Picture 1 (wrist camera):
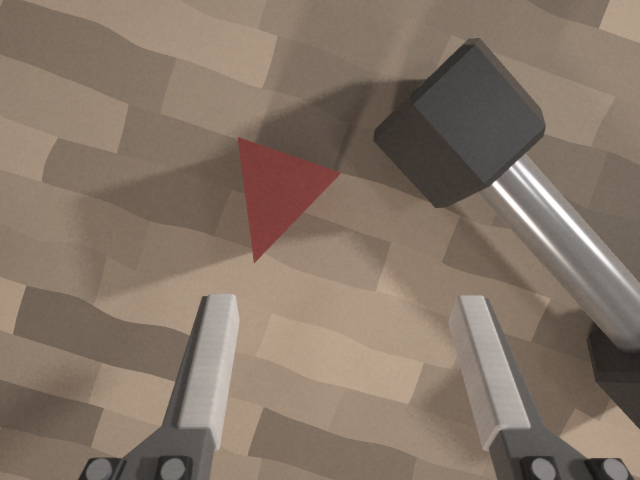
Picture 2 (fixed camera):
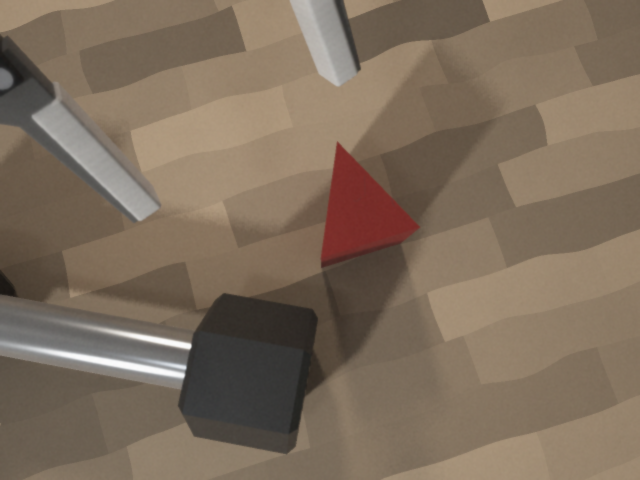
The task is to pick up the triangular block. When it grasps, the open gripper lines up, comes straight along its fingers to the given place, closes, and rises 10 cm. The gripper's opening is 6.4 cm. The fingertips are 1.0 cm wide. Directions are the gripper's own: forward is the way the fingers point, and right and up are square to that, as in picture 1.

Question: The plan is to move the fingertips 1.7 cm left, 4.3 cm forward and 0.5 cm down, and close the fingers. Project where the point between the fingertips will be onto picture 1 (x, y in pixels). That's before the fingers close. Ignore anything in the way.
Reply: (293, 226)

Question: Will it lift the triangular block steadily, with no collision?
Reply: No
